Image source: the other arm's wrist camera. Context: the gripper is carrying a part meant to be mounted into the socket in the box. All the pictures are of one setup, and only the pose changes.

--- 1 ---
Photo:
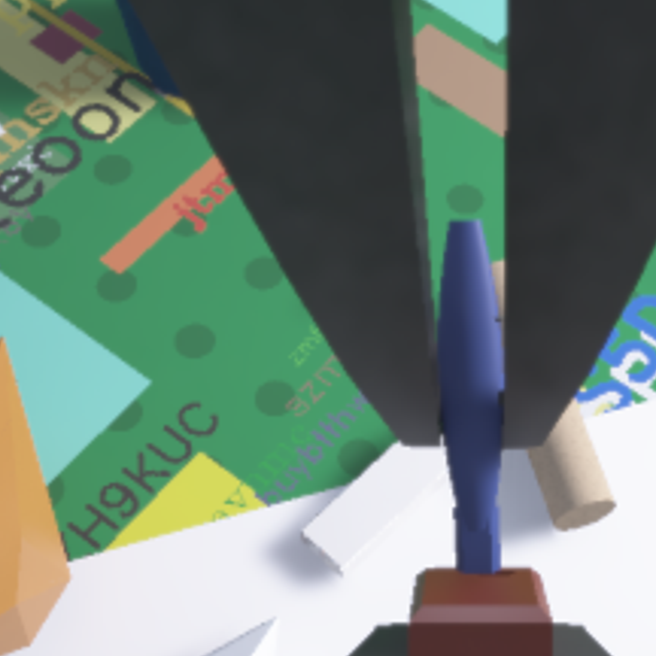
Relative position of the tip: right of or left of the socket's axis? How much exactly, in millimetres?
Left, 2.3 mm

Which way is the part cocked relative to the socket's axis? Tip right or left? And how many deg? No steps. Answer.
Right, 2°

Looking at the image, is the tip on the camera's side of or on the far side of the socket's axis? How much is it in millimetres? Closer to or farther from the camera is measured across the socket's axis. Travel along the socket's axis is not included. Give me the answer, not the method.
Camera's side, 1.6 mm

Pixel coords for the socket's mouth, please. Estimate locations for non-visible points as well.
(494, 573)

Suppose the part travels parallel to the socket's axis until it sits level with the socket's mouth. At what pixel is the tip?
(478, 576)

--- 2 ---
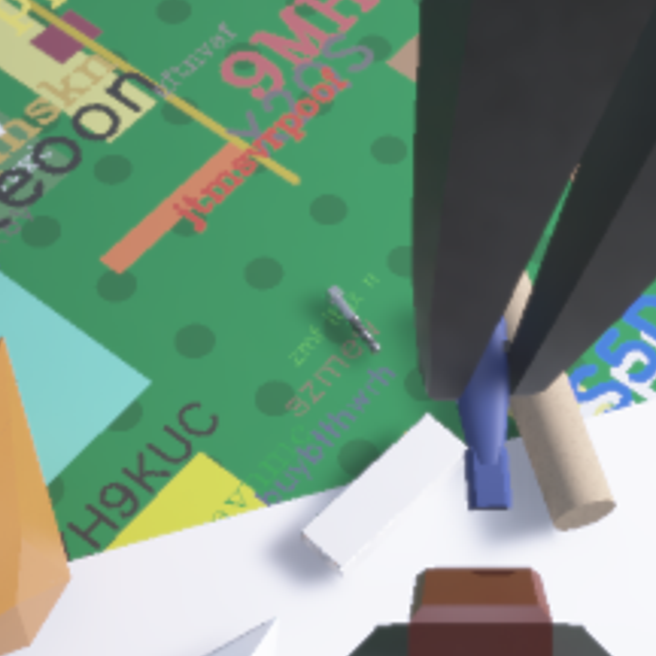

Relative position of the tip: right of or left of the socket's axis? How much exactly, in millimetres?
Left, 0.5 mm

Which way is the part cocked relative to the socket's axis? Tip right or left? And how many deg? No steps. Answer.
Right, 5°

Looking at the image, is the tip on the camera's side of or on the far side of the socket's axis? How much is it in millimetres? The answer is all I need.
Far side, 1.6 mm

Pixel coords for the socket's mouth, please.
(494, 573)

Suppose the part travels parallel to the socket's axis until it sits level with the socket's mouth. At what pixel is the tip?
(491, 570)

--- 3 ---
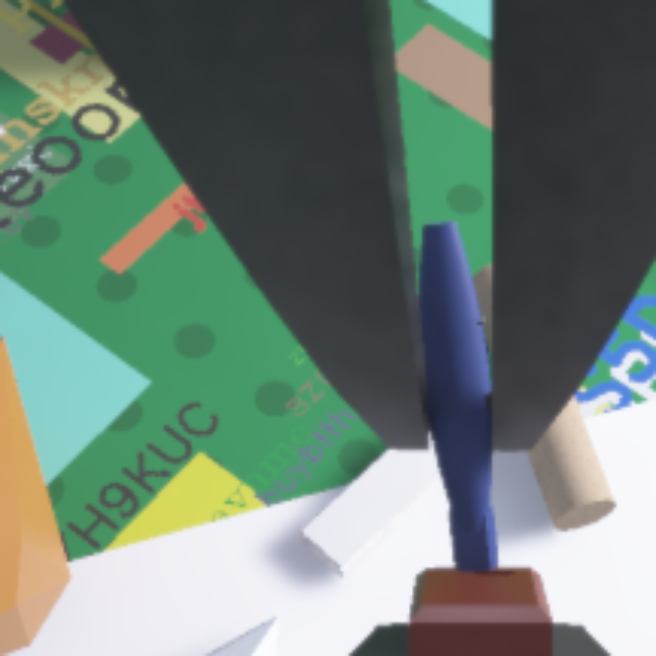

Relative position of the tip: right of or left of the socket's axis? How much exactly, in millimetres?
Left, 2.6 mm

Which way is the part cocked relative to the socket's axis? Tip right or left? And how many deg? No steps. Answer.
Right, 5°

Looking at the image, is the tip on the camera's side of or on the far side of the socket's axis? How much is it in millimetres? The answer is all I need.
Camera's side, 0.4 mm

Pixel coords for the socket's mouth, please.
(494, 573)

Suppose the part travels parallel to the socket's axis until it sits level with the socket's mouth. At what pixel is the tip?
(476, 574)

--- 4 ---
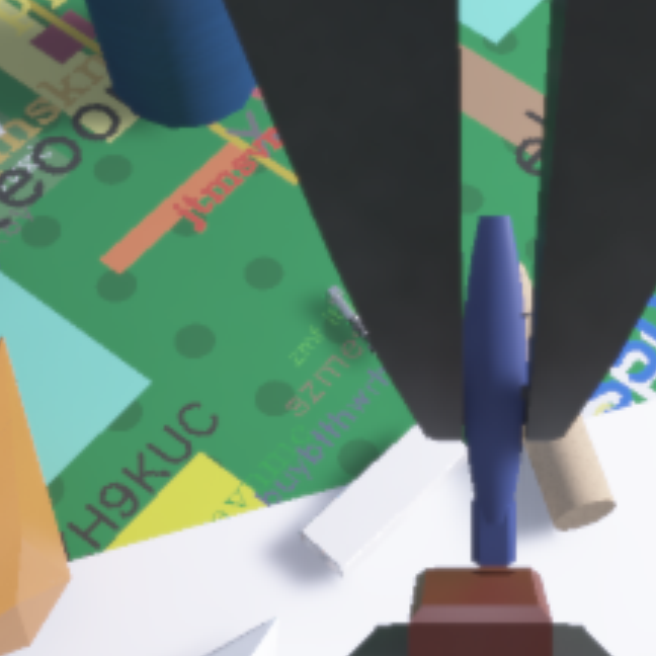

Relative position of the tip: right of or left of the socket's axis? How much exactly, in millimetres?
0.0 mm

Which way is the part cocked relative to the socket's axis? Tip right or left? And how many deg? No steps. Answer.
0°

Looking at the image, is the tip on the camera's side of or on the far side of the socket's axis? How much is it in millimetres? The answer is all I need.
0.0 mm

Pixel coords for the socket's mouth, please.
(494, 573)

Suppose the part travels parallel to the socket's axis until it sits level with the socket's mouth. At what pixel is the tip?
(494, 573)

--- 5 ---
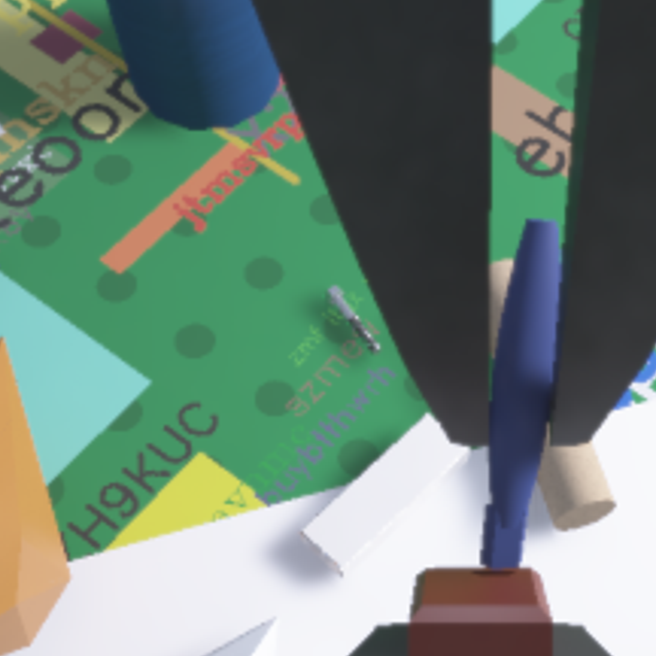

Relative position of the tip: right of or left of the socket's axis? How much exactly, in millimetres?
Right, 1.2 mm

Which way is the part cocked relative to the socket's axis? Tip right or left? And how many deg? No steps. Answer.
Left, 6°

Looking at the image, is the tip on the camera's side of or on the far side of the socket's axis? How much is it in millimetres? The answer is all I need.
Far side, 0.2 mm

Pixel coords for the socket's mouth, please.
(494, 573)

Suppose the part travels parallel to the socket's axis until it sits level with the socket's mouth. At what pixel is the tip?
(502, 573)

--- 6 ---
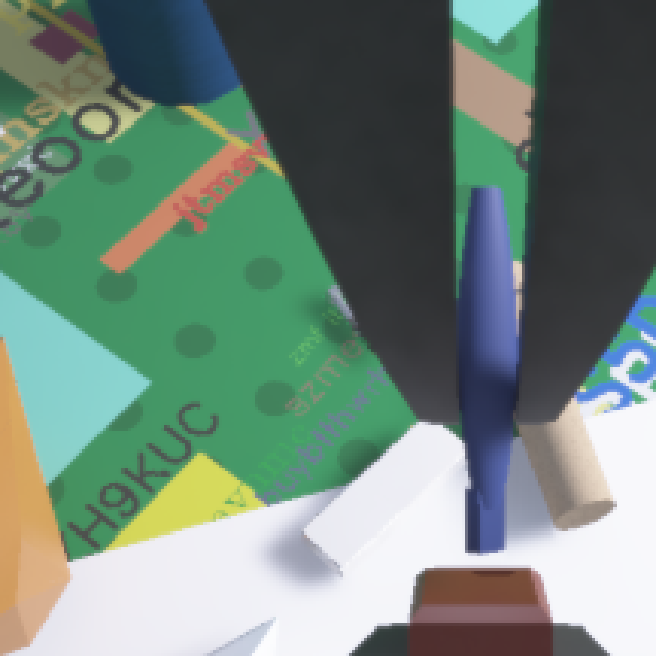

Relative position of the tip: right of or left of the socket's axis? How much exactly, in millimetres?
Left, 0.8 mm

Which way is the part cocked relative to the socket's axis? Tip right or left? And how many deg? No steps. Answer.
0°

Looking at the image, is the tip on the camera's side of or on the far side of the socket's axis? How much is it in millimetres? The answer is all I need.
Camera's side, 4.0 mm

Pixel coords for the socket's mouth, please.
(494, 573)

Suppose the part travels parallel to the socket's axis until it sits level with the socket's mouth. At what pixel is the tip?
(488, 581)

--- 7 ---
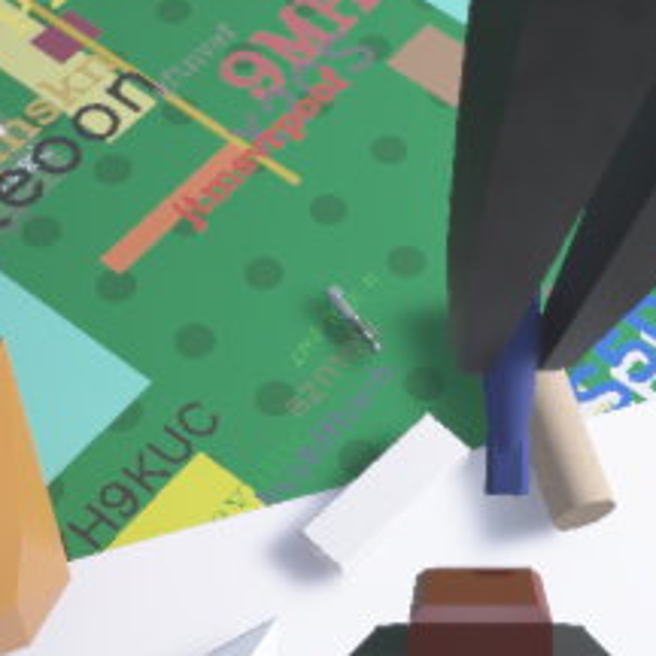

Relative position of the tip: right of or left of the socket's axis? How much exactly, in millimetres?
Right, 1.9 mm

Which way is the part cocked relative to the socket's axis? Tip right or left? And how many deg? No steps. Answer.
Left, 1°

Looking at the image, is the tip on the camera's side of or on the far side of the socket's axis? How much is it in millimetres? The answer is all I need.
Far side, 6.8 mm

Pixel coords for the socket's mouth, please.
(494, 573)

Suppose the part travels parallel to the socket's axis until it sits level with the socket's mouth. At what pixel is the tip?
(506, 560)

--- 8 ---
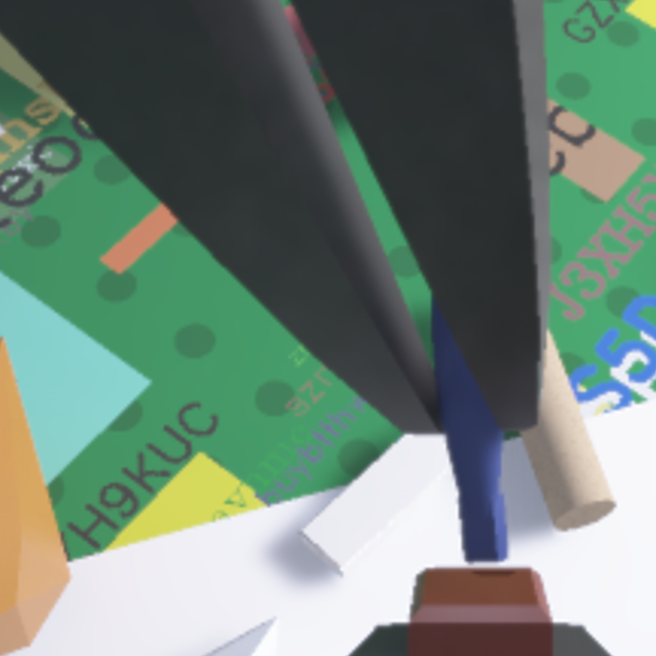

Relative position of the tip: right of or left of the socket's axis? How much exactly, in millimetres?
Left, 1.3 mm

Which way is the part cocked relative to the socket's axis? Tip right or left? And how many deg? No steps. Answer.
Right, 5°

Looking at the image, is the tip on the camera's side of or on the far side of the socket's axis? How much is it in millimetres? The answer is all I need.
Camera's side, 5.6 mm

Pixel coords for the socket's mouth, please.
(494, 573)

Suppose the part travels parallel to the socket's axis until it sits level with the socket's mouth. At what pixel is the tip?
(484, 584)
